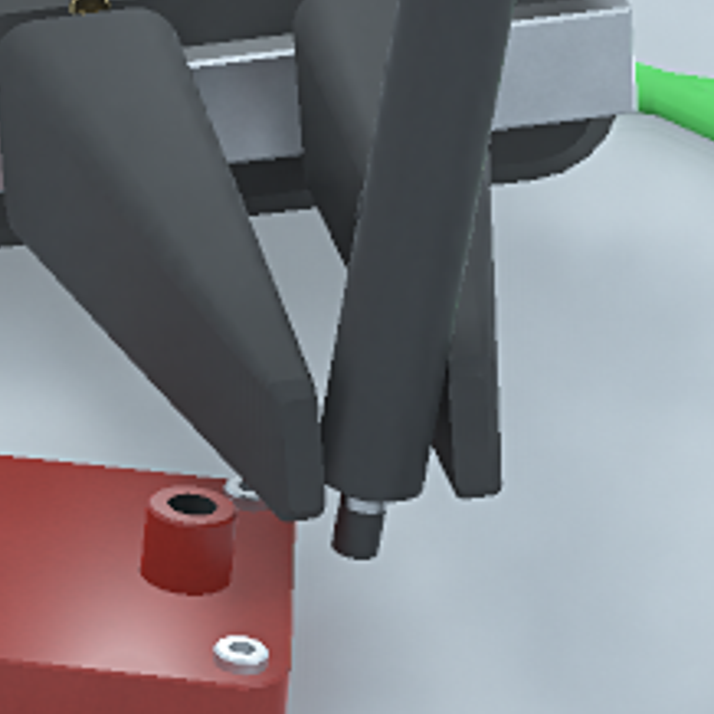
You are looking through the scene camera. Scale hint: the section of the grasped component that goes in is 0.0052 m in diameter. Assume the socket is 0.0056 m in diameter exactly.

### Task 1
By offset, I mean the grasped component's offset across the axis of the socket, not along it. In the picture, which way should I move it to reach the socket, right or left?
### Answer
left

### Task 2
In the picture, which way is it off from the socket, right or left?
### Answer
right

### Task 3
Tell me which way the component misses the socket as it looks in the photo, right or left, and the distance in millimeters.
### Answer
Right, 18 millimeters

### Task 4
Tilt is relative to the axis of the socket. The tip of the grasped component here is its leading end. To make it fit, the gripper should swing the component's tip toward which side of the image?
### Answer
Right

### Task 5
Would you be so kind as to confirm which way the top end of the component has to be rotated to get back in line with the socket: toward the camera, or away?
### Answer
Toward

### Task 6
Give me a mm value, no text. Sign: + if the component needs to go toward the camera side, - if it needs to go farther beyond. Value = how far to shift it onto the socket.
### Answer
-9

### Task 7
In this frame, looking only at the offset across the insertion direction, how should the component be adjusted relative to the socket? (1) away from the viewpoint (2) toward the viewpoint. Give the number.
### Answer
1
